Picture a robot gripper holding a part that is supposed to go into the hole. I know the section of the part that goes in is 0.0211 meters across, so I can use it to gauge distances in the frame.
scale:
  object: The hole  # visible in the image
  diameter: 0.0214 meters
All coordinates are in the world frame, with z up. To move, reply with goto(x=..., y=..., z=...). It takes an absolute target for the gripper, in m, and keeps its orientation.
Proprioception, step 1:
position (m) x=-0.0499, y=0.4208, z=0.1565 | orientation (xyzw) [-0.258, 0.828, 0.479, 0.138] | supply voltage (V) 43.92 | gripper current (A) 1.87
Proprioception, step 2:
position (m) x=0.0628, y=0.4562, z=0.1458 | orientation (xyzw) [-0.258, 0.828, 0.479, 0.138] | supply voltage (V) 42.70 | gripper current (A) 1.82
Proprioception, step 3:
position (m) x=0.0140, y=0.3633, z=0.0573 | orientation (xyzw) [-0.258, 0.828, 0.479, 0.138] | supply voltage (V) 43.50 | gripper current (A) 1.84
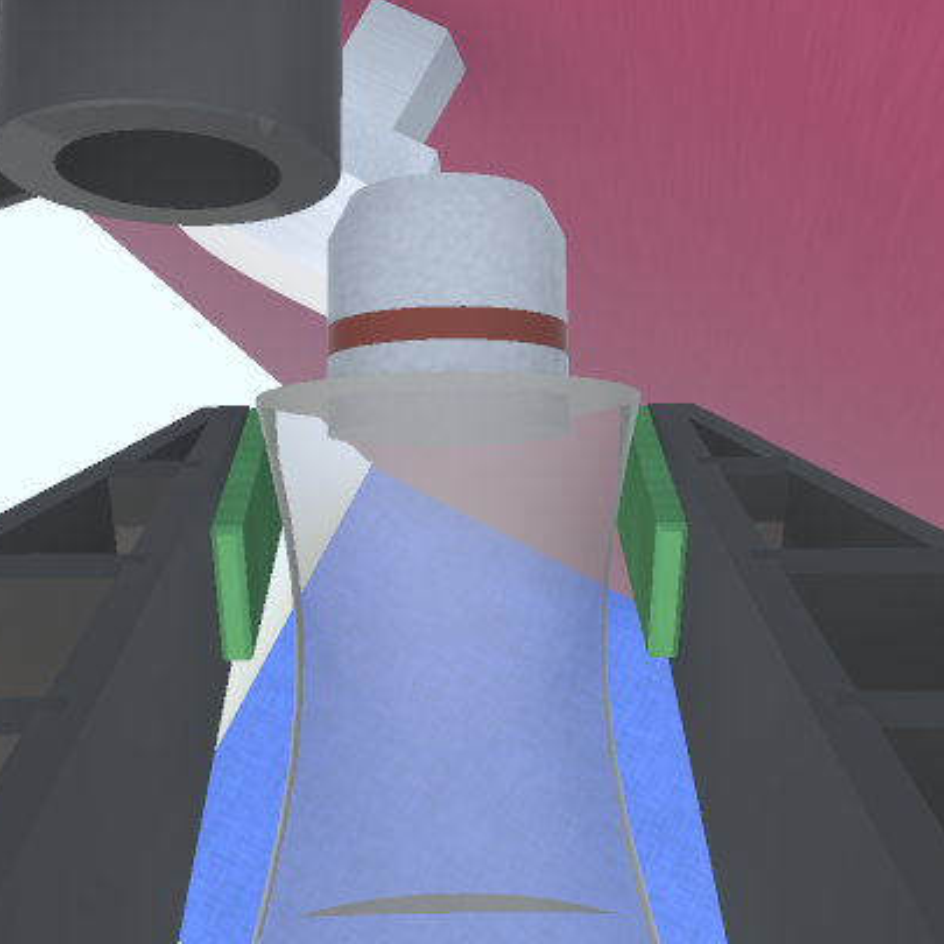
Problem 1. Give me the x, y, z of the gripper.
x=0.0140, y=0.3633, z=0.0573

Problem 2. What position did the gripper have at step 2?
x=0.0628, y=0.4562, z=0.1458
